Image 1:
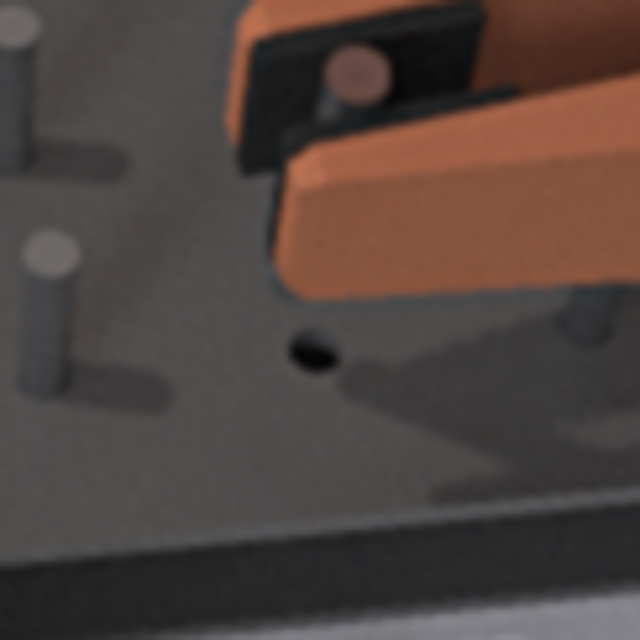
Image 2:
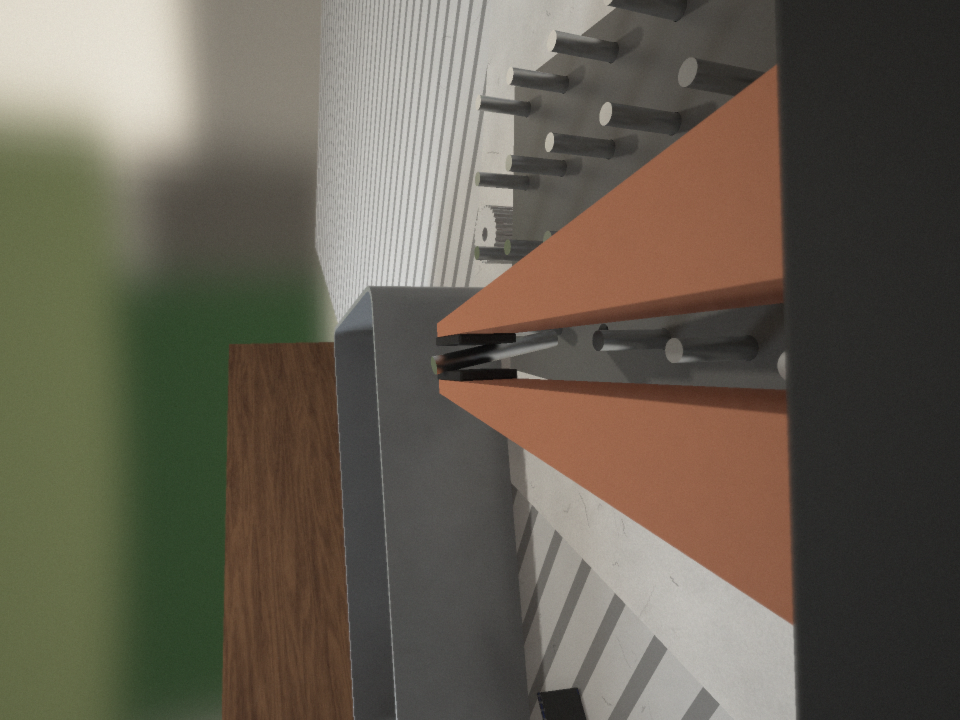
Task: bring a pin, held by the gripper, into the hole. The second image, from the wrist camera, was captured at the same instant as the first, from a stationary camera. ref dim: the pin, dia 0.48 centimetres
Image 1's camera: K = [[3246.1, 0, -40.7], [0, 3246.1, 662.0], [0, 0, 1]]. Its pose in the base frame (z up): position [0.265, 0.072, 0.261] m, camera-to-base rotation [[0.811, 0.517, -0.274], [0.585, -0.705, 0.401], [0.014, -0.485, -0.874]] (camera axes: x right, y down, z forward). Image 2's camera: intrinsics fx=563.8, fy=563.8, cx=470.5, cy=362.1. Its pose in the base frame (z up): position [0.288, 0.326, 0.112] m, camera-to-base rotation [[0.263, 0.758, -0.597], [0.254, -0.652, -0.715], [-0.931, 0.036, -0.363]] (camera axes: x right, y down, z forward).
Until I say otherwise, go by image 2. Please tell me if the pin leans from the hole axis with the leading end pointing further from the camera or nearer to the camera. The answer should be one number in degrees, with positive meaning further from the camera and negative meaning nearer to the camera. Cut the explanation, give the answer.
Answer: -0.8
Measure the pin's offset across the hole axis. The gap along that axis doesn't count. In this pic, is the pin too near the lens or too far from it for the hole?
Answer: Too far
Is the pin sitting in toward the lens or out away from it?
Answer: out
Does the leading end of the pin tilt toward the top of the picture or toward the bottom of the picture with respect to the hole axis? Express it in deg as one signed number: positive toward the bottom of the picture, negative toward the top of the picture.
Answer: -10.4
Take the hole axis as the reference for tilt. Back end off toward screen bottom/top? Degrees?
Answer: Toward screen bottom, 10.4°
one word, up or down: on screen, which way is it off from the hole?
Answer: down
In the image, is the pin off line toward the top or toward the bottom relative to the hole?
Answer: Toward the bottom
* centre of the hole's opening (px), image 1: (315, 350)
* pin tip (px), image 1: (294, 277)
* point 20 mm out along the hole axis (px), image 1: (341, 216)
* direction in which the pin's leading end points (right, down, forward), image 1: [-0.04, 0.32, 0.95]
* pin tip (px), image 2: (553, 337)
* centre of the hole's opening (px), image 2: (603, 332)
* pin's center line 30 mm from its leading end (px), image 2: (454, 361)
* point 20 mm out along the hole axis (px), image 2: (540, 333)
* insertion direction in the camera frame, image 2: [0.93, -0.04, 0.36]
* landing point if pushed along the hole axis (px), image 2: (595, 337)
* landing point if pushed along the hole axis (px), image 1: (278, 368)
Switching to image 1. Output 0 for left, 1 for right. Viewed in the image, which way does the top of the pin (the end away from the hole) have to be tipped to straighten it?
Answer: 0
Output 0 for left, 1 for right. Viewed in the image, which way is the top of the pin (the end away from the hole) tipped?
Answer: 1
